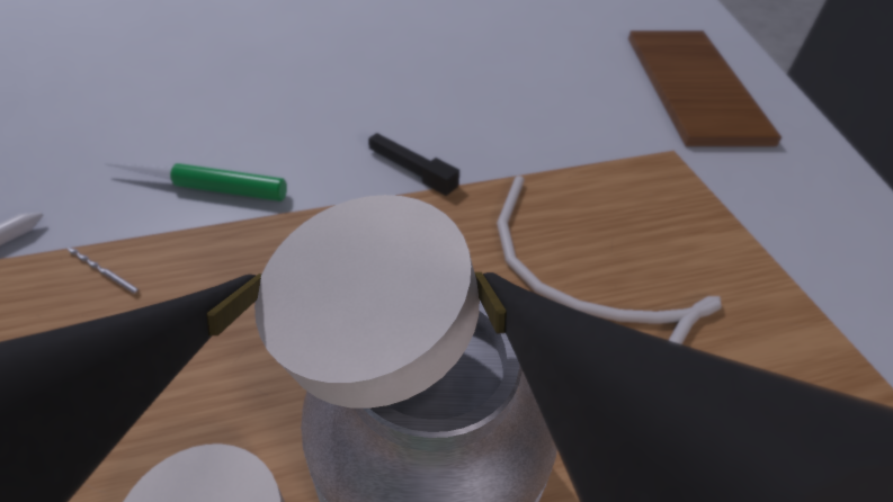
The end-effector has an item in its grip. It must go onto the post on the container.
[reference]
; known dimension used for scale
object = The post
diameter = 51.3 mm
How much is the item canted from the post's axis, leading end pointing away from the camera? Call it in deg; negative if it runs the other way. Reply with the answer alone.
6
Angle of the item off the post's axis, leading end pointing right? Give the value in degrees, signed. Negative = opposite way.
14
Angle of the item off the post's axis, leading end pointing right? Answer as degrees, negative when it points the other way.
14
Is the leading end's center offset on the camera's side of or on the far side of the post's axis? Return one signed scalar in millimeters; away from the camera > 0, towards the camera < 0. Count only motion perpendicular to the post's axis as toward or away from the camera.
5.2
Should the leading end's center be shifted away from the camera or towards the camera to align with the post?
towards
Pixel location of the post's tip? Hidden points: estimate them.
[432, 352]
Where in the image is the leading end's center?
[376, 310]
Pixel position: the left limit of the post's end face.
[346, 354]
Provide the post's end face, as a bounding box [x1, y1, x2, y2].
[346, 287, 519, 431]
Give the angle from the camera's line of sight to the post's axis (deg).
34°
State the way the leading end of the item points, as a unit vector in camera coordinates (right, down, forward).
[0.22, 0.56, 0.80]
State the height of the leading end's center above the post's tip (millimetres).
13.2 mm
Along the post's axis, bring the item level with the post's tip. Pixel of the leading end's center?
[379, 338]
